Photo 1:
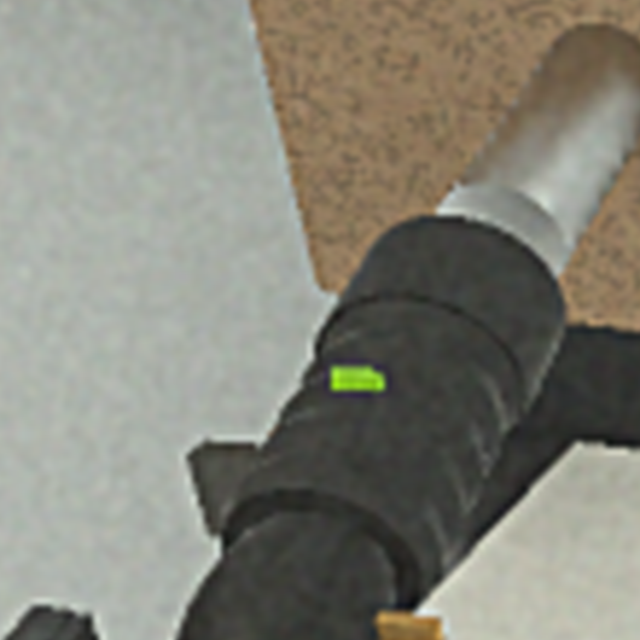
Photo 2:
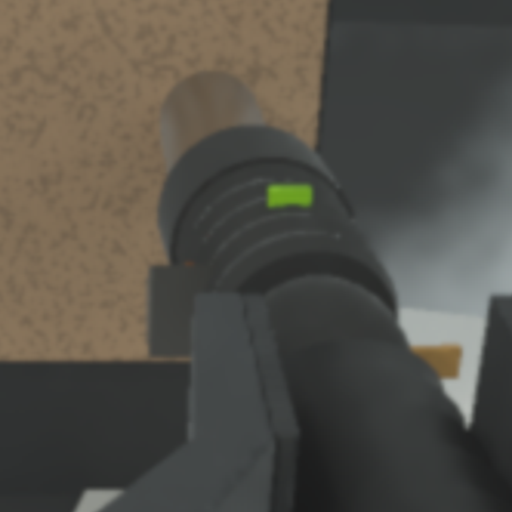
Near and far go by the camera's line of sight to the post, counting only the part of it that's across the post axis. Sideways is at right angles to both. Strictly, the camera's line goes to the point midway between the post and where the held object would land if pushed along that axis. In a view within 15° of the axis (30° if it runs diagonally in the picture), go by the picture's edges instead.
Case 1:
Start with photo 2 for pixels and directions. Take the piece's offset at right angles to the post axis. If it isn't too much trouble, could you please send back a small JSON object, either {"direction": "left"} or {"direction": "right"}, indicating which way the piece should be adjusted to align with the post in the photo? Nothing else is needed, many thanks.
{"direction": "left"}

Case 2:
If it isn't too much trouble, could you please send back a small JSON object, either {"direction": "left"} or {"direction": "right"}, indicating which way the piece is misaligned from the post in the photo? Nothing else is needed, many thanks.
{"direction": "right"}

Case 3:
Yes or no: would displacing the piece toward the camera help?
No

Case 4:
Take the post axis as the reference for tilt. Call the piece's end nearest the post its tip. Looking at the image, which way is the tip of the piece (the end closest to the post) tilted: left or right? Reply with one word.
left

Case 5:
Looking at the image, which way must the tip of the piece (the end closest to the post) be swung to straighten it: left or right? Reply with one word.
right
